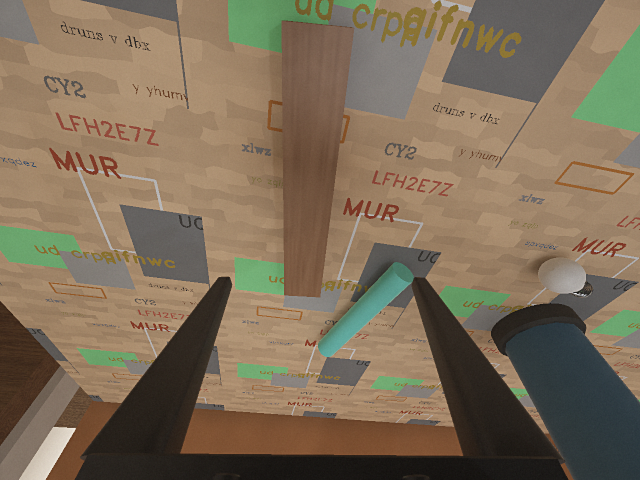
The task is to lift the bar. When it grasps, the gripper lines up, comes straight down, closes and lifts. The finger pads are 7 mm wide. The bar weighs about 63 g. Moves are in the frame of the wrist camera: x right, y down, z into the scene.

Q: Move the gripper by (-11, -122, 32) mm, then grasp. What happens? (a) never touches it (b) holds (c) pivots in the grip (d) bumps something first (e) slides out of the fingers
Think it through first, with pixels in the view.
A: Open fingertips: (231, 35) and (370, 35)
Their height above the table: 9 mm
Way in: clear.
The fingers overlap it by 5 mm from their tips.
Width at the pads: 35 mm
Once gripped, the pads press on it head-on.
Weight: about 63 g
Center of mass: (307, 201), 102 mm horizontally from the middle of where it's gripped
The pads can hold that.
Answer: b

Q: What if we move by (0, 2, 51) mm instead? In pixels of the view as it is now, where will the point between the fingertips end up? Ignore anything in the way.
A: (321, 272)

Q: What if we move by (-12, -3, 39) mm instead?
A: (298, 265)

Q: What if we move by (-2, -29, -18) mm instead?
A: (317, 202)
